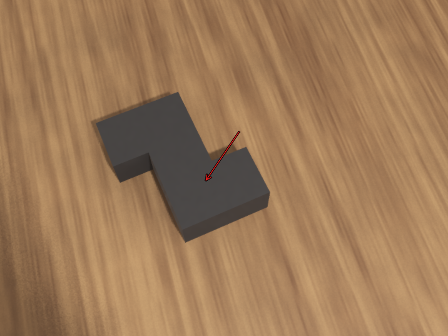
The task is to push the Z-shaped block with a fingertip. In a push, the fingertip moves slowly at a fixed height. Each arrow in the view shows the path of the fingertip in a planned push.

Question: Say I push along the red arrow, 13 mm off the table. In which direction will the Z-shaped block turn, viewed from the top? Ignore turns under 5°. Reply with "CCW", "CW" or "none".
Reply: CW
